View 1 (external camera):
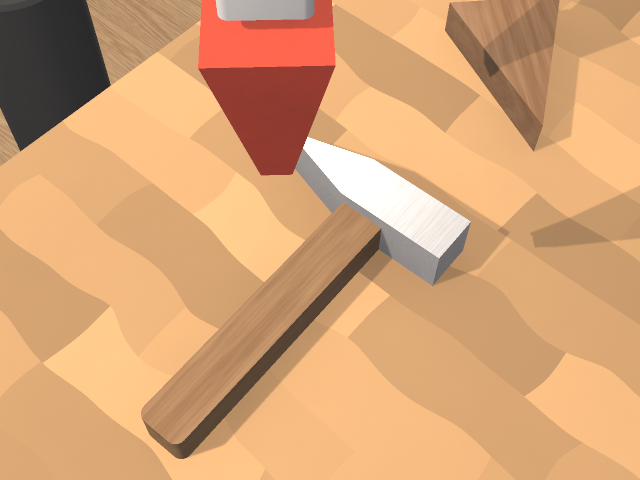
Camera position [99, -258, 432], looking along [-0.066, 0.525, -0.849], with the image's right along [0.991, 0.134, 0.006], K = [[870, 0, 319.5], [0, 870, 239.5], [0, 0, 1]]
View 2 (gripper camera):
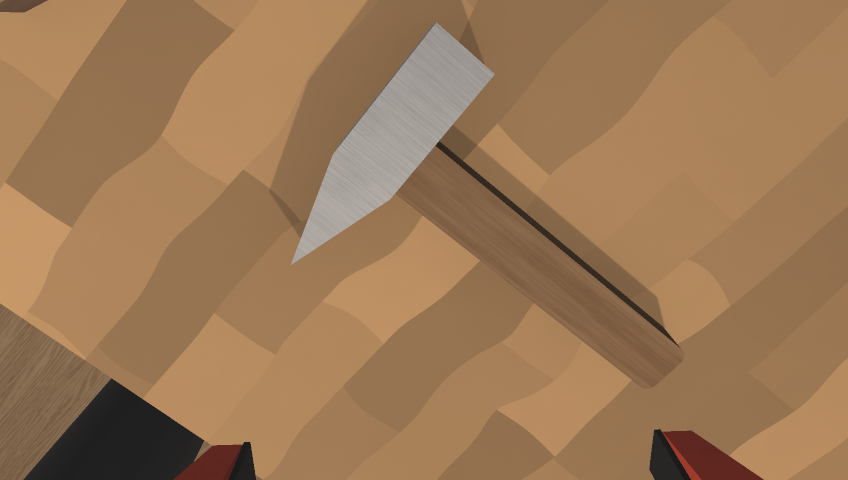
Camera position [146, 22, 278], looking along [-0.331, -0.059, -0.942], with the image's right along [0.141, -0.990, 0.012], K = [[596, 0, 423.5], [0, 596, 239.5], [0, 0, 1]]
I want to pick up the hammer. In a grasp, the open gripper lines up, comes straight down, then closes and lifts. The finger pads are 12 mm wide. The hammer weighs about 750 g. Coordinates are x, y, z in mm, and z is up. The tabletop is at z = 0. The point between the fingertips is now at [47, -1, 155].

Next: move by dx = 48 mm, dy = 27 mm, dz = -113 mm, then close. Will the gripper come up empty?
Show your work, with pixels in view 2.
Open fingertips: [263, 163] and [512, 155]
Their height above the table: 41 mm
Way in: clear.
Between the pads: nothing. They close 11 mm short of it.
Answer: Yes.

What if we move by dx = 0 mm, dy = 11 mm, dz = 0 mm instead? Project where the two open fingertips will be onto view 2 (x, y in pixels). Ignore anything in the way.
[211, 456] and [609, 444]

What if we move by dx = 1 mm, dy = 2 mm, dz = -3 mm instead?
[249, 449] and [639, 437]

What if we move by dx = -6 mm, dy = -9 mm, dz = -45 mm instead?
[316, 384] and [622, 374]

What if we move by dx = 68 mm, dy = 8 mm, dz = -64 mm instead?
[289, 143] and [608, 133]

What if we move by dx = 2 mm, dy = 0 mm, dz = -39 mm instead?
[286, 369] and [606, 359]
